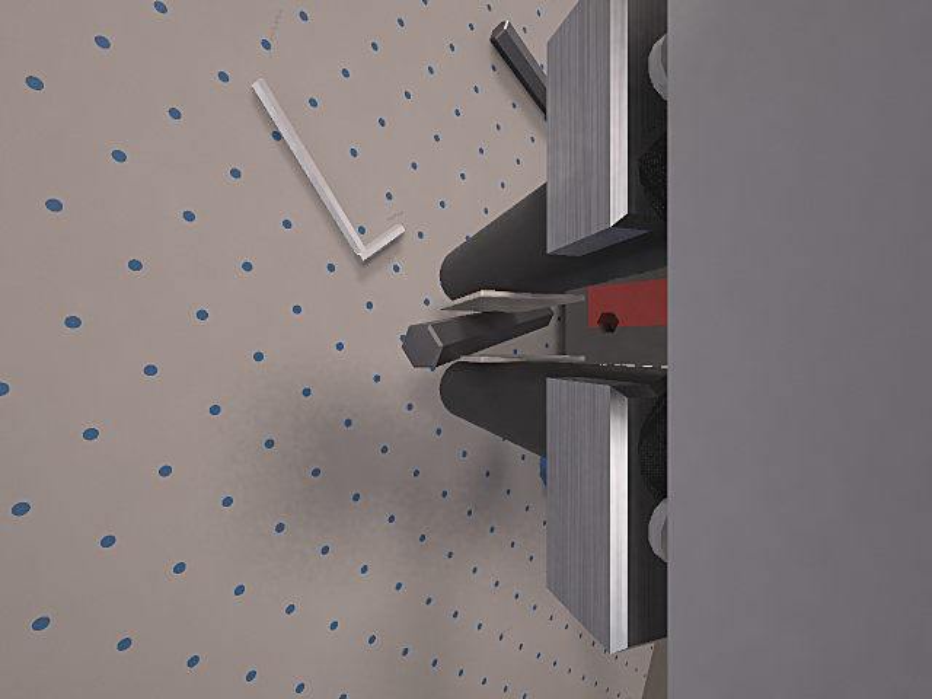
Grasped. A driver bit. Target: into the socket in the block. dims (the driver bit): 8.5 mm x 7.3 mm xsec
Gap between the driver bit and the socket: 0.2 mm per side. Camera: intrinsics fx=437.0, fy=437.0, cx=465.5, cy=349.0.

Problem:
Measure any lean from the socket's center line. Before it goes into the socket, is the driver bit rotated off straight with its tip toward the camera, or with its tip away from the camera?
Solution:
It's rotated with its tip away from the camera.

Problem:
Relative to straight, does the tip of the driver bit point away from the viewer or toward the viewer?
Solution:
away

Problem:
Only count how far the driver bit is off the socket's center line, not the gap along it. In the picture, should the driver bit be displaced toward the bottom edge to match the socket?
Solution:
Yes

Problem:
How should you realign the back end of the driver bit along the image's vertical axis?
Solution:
Tilt it up
